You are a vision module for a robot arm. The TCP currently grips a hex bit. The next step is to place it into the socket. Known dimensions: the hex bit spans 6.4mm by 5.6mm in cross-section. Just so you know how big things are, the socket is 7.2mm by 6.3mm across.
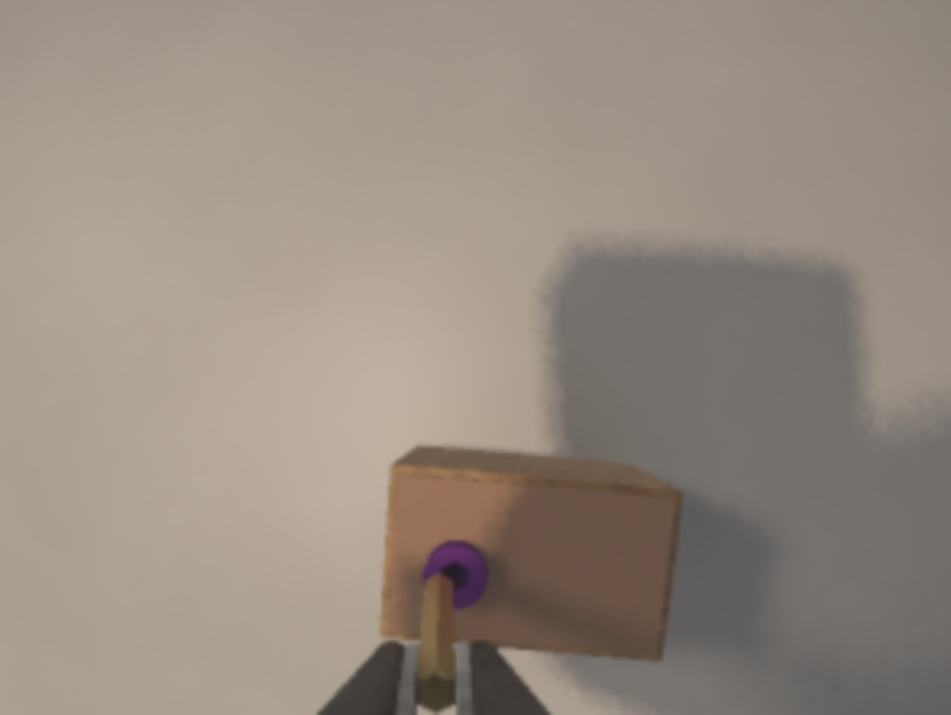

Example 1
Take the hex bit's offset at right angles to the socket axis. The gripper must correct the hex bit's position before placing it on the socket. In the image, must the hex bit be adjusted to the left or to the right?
To the right
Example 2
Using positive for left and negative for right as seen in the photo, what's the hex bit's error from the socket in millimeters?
+2.7 mm
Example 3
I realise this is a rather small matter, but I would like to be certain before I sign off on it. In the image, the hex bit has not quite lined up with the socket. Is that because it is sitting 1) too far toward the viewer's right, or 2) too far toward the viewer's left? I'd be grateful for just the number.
2
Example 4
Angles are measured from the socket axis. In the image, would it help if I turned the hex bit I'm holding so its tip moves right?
Yes
